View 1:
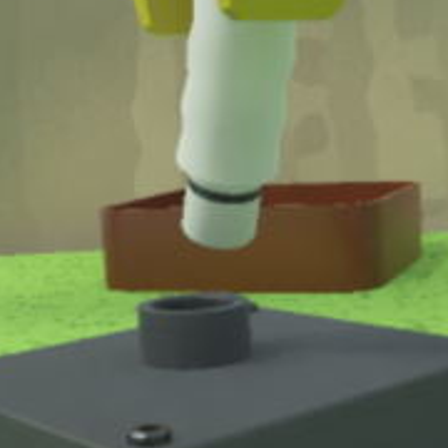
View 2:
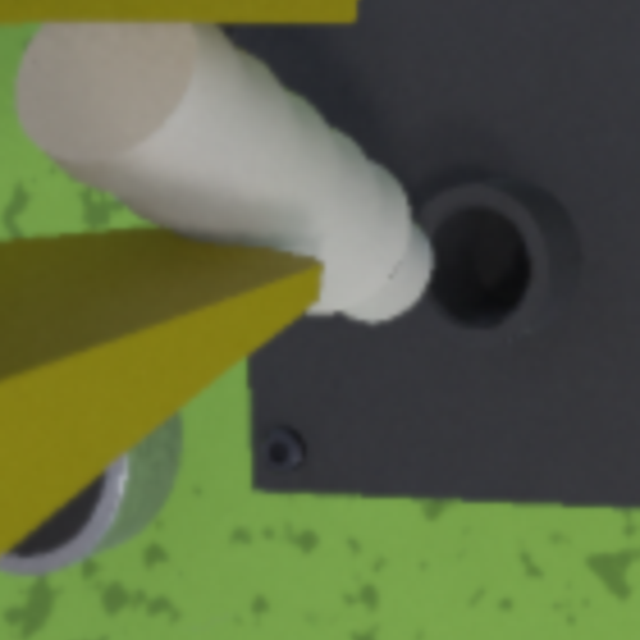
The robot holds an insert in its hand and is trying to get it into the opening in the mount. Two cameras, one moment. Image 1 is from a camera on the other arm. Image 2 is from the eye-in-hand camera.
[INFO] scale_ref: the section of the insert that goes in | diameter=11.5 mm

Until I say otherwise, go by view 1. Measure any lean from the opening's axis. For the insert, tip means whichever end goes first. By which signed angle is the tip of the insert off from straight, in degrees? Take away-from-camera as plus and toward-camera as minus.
+23°

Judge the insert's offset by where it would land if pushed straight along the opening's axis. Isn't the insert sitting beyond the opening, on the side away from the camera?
Yes

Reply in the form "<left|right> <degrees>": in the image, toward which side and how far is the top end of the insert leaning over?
right 9

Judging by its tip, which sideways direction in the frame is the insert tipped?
Left

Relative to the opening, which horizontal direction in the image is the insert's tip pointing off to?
Left

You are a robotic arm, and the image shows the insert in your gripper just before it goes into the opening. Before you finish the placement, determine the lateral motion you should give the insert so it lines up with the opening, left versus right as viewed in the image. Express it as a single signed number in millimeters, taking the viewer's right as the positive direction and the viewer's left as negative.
-4.7 mm

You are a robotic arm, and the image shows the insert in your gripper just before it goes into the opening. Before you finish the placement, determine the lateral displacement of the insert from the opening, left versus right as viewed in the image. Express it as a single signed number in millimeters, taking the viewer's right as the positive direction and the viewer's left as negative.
+4.7 mm

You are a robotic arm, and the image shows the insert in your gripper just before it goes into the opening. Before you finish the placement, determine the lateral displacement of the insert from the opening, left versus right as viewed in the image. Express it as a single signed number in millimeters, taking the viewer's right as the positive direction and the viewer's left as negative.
+4.7 mm
